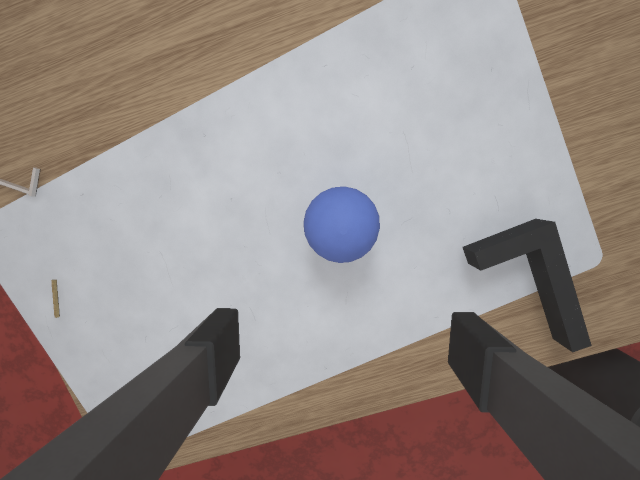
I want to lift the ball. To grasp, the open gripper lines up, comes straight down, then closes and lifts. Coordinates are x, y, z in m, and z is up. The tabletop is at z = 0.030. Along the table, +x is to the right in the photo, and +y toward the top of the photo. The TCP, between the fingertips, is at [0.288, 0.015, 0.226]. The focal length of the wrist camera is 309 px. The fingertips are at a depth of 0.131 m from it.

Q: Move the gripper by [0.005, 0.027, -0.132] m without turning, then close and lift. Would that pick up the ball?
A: No.

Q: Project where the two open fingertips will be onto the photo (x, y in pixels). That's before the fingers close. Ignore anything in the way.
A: [289, 228] and [397, 229]

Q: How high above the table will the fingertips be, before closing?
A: 0.064 m
